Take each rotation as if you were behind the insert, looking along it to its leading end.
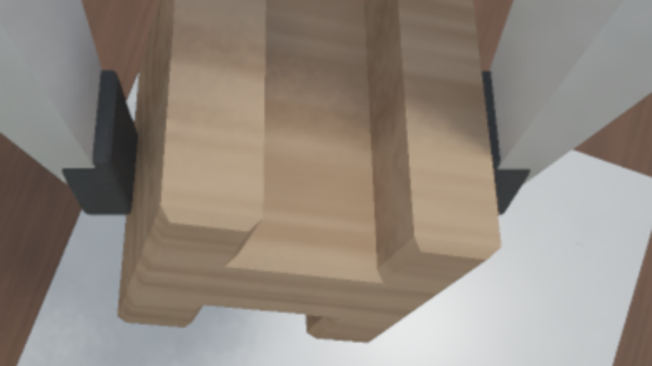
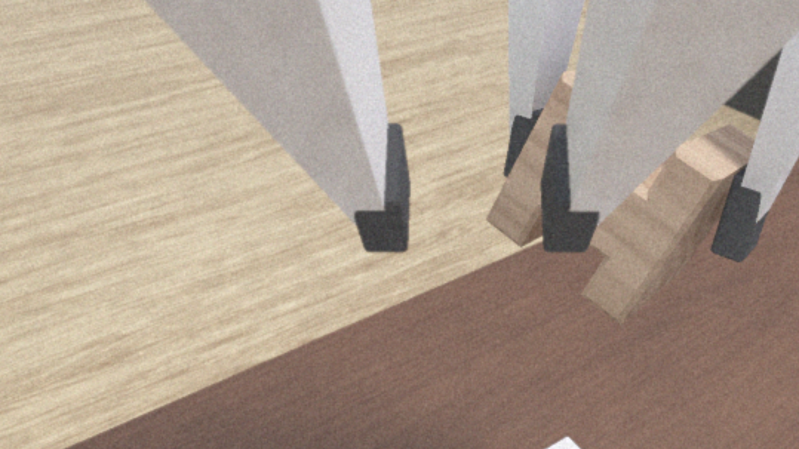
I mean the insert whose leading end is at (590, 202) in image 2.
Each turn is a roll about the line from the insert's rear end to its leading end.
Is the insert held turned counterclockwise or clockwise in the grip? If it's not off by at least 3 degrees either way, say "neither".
Counterclockwise
